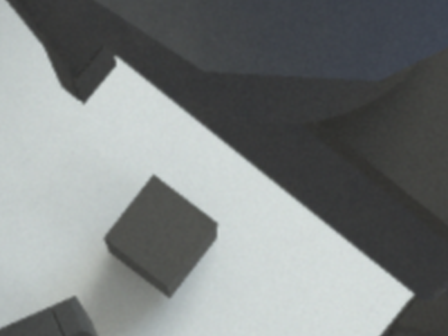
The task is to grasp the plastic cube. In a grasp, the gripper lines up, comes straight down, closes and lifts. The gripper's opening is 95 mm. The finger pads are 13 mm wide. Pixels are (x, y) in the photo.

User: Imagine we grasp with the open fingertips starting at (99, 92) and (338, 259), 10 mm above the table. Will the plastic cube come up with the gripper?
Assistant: No.
